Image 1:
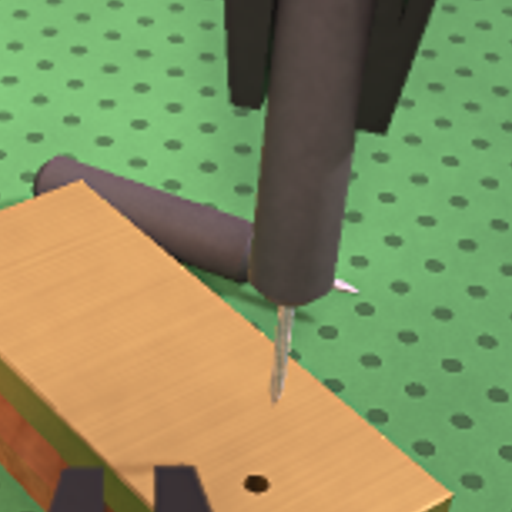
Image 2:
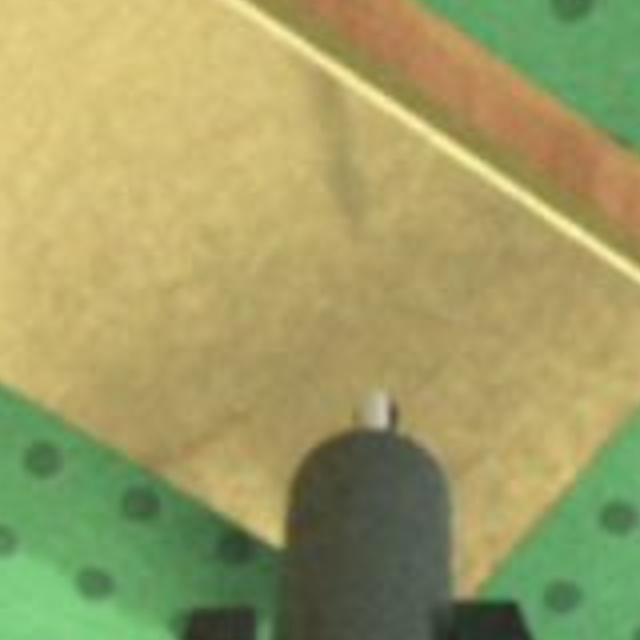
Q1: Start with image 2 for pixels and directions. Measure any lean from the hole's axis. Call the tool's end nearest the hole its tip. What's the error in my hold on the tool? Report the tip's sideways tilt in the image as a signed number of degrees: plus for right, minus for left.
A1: 2°

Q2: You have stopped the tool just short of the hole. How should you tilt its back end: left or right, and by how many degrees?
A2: Right, 2°

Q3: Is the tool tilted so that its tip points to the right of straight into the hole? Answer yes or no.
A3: yes

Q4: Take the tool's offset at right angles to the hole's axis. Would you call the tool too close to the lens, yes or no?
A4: Yes

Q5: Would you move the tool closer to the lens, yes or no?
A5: No

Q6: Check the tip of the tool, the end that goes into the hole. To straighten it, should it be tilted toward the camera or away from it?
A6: Toward the camera

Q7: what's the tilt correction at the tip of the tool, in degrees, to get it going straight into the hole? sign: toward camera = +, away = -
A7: +6°

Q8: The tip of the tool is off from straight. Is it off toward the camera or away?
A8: away
